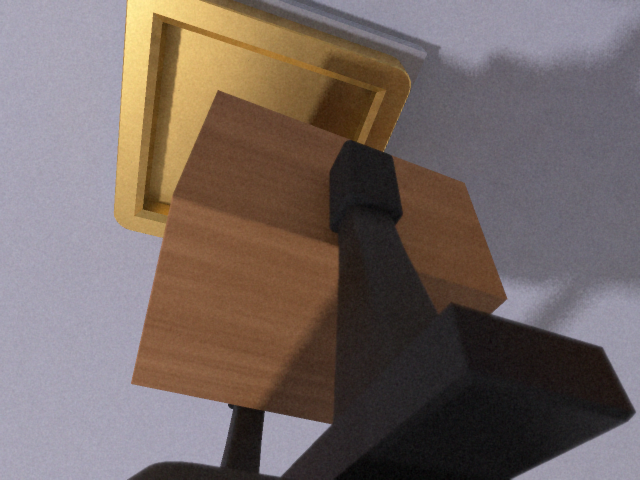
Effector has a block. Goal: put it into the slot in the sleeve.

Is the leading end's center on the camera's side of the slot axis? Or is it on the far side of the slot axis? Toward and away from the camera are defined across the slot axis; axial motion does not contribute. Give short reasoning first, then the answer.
Leading end at (303, 231), slot at (249, 158)
Gap along the axis ≈ 30.3 mm
Pushed straight in, it lands at (304, 176)
Its miss has a component of 9.8 px away from the camera
Scale that way ≈ 2.88 px/mm
Offset = 9.8 / 2.88 = 3.4 mm
=> Far side

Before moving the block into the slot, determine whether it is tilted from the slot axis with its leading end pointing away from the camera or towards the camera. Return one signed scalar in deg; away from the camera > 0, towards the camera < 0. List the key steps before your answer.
Leading end at (303, 231)
30 mm back along its center line: (296, 325)
If it were straight, that would be at (300, 313)
The difference has a component of 13.6 px away from the camera
At about 3.4 px/mm, that's 13.6 / 3.4 = 4.0 mm
Its back end leans asin(4.0 / 30) = 8° that way, so its leading end points towards the camera
=> -8

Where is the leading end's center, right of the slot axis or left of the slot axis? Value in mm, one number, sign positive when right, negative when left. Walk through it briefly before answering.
Leading end at (303, 231), slot at (249, 158)
Gap along the axis ≈ 30.3 mm
Pushed straight in, it lands at (304, 176)
Its miss has a component of 57.1 px right
Scale that way ≈ 3.22 px/mm
Offset = 57.1 / 3.22 = 17.7 mm
=> 17.7

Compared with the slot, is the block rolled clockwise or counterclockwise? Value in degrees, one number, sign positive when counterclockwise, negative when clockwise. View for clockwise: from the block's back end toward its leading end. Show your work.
Across its leading end, its midline runs from (190, 196) to (402, 262)
Matched to the slot, that would run from (189, 202) to (405, 257)
So it's rolled about 4° clockwise
=> -4

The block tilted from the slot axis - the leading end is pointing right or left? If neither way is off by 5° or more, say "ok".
ok

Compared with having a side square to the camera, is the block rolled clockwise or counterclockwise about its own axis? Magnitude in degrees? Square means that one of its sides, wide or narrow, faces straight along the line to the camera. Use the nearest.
18° clockwise

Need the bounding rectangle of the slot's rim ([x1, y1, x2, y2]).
[140, 23, 377, 255]

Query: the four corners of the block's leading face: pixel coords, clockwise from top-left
(218, 89), (464, 182), (356, 320), (171, 271)

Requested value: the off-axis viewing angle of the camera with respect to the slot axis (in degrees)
26

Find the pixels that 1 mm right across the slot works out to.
3.3

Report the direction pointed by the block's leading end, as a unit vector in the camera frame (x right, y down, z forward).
[0.02, -0.68, 0.73]

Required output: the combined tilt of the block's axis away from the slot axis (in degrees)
8
